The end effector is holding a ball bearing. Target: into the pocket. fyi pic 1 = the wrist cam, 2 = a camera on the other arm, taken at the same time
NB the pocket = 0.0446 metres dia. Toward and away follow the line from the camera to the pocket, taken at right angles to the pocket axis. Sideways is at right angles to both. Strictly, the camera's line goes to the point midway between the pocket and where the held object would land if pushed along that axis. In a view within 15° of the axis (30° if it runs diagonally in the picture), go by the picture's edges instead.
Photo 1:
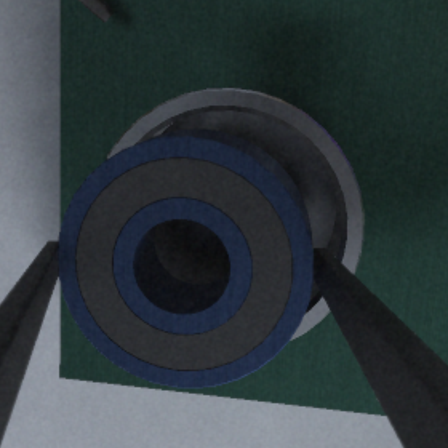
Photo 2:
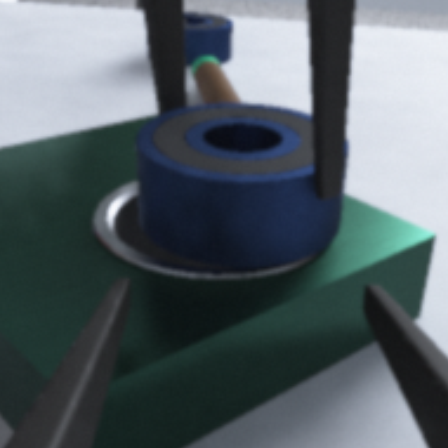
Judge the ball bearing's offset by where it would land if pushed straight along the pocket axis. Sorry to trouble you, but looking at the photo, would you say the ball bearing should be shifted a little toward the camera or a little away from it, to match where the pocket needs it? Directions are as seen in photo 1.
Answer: toward
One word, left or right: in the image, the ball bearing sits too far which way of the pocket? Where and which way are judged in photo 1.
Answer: left
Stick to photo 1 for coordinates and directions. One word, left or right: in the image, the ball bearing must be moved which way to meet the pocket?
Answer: right
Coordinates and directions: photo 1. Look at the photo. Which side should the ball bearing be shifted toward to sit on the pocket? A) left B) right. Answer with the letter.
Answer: B
